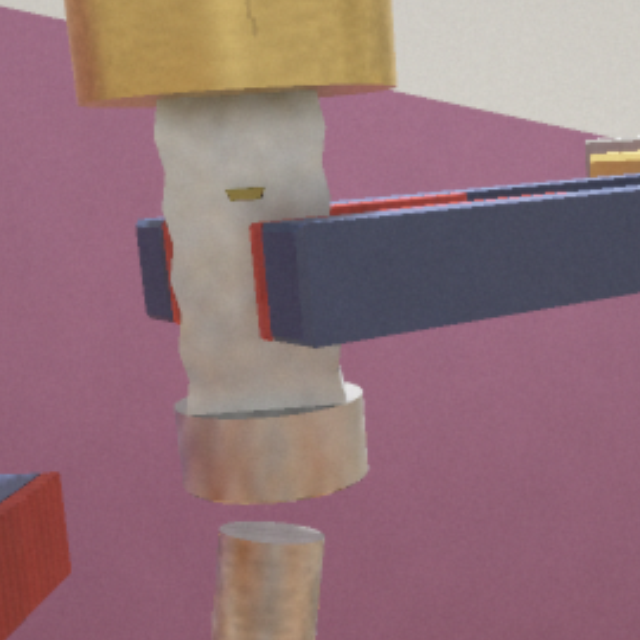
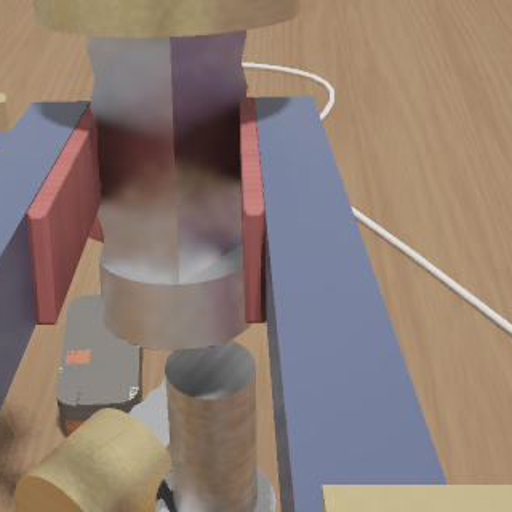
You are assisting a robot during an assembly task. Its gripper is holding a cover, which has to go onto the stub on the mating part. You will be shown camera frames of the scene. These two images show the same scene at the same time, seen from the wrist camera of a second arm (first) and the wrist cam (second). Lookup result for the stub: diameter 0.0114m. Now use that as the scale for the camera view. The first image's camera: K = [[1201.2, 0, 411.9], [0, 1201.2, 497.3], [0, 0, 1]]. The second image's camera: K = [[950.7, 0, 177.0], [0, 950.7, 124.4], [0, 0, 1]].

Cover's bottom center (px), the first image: [276, 478]
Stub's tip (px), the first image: [272, 532]
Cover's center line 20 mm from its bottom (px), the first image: [257, 283]
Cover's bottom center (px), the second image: [179, 313]
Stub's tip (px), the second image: [210, 366]
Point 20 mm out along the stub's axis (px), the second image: [204, 232]
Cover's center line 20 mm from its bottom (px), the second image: [173, 160]
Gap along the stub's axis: 6.6 mm
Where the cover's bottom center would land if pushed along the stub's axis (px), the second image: [181, 355]
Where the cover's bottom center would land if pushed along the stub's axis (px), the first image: [271, 540]
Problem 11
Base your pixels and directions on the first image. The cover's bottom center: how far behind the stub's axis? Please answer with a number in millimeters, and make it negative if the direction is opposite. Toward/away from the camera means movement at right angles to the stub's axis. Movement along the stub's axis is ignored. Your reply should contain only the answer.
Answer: -4.2
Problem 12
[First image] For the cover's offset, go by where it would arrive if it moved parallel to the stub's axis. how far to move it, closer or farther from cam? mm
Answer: farther, 4.2 mm
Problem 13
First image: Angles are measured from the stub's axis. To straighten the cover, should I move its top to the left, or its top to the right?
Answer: Top to the right
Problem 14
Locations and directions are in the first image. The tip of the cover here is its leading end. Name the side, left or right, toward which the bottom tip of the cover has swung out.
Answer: right
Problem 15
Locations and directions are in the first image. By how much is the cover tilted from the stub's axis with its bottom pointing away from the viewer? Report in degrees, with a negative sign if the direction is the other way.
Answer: 6
